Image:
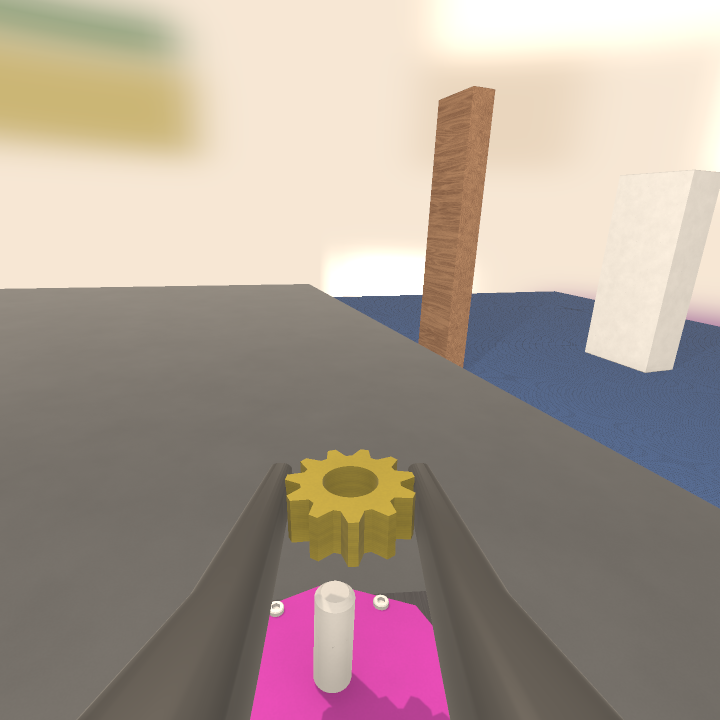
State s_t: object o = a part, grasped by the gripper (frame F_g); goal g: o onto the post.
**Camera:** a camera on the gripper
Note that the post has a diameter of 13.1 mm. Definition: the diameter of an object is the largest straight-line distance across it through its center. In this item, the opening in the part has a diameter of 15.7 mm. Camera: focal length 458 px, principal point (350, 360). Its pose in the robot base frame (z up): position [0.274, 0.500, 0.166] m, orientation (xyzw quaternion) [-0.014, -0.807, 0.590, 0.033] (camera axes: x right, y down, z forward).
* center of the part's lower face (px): (350, 520)
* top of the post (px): (335, 591)
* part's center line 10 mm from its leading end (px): (350, 490)
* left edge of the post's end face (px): (321, 590)
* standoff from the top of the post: 30.7 mm
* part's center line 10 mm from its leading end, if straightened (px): (351, 490)

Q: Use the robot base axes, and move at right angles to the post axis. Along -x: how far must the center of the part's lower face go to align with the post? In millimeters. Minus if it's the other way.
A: -3.4

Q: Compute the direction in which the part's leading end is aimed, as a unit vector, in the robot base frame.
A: [-0.04, 0.00, -1.00]

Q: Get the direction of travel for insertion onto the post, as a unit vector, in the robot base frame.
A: [0.00, 0.00, -1.00]

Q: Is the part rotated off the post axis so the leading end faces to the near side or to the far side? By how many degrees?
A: 0 deg

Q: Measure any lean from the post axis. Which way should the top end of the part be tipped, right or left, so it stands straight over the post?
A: It should be tipped right.

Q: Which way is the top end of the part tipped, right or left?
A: It's tipped left.

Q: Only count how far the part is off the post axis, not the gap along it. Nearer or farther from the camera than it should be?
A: nearer

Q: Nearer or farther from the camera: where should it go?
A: farther
